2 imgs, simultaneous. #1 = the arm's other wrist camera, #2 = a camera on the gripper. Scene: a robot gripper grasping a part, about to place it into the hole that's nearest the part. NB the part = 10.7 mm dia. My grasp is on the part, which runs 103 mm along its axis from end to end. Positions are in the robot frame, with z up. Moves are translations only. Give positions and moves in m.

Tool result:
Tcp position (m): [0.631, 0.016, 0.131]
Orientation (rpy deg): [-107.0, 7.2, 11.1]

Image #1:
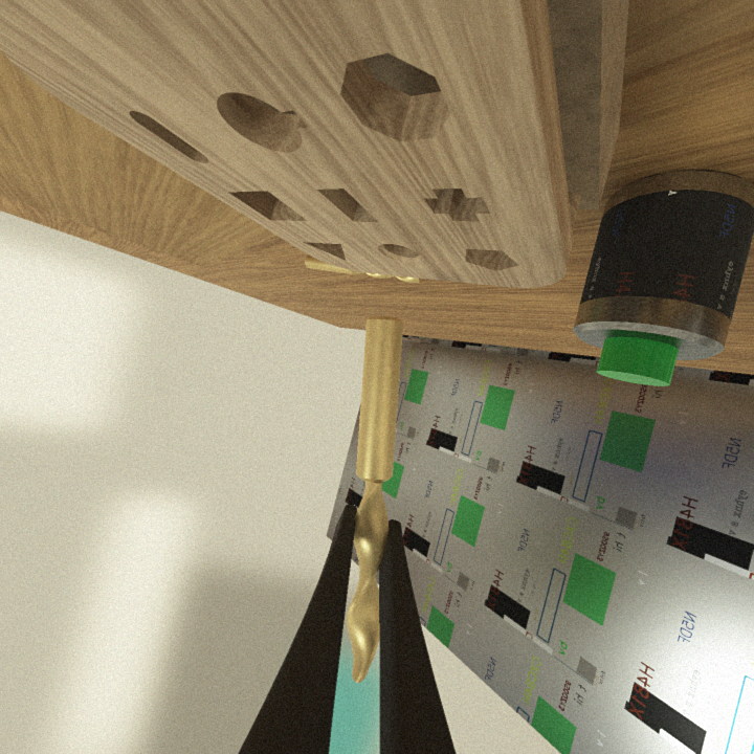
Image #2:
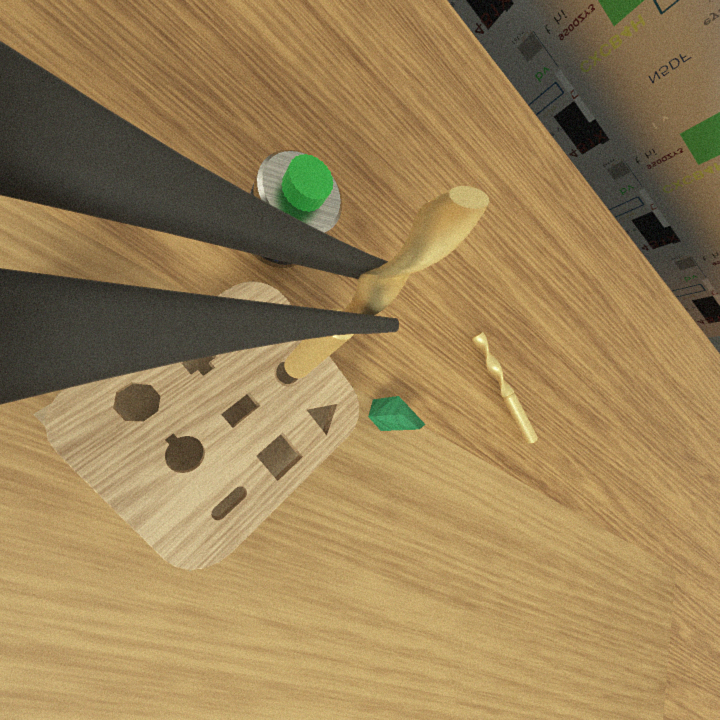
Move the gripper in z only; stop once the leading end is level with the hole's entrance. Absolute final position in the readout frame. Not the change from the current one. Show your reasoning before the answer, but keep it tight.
Now at [0.631, 0.016, 0.131]
Move by [0.000, 0.000, -0.020]
x: 0.631 + 0.000 = 0.631
y: 0.016 + 0.000 = 0.016
z: 0.131 - 0.020 = 0.111
Final answer: [0.631, 0.016, 0.111]
